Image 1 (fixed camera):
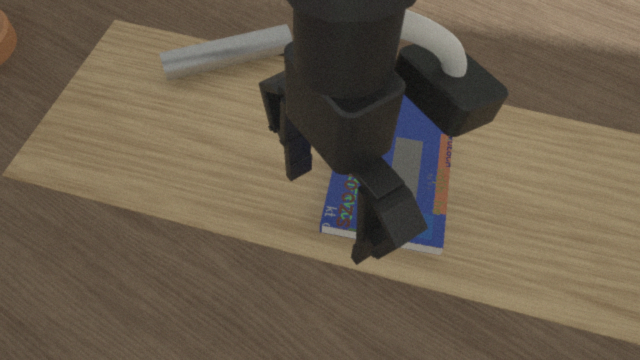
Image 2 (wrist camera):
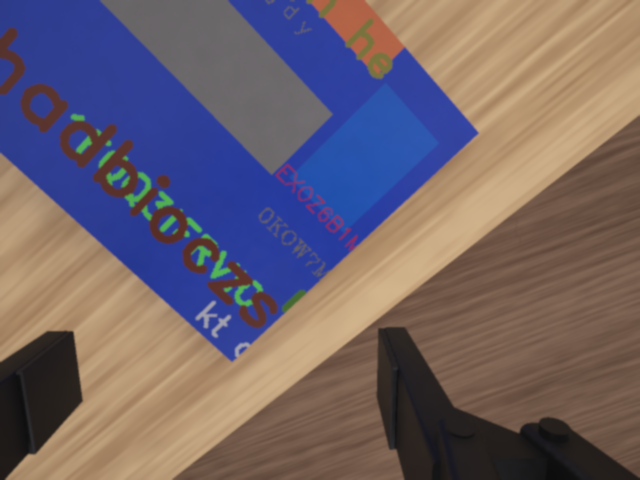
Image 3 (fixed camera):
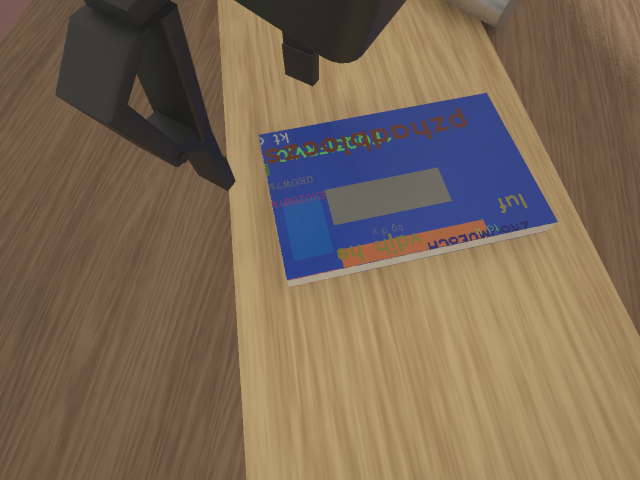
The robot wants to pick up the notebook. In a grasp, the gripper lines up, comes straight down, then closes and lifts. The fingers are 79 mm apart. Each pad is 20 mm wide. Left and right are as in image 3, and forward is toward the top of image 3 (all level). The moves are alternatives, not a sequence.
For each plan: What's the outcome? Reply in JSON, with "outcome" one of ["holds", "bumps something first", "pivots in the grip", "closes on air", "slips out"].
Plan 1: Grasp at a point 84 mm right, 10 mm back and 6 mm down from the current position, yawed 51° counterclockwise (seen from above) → {"outcome": "closes on air"}
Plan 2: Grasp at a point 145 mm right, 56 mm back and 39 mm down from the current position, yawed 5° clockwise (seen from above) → {"outcome": "bumps something first"}
